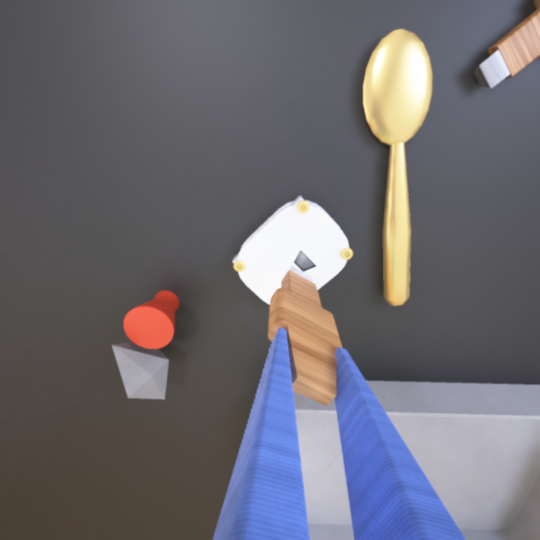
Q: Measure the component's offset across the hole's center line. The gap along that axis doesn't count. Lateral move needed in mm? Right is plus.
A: 4 mm

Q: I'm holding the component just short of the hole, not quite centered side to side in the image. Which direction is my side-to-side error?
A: Leftward.

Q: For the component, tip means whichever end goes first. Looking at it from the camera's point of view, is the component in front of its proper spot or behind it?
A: front

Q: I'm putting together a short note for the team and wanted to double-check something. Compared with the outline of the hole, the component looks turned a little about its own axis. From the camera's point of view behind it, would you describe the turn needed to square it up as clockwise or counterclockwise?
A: Clockwise

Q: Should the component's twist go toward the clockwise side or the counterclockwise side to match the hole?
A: clockwise

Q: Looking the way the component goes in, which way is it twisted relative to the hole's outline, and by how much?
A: Counterclockwise, 16.0°
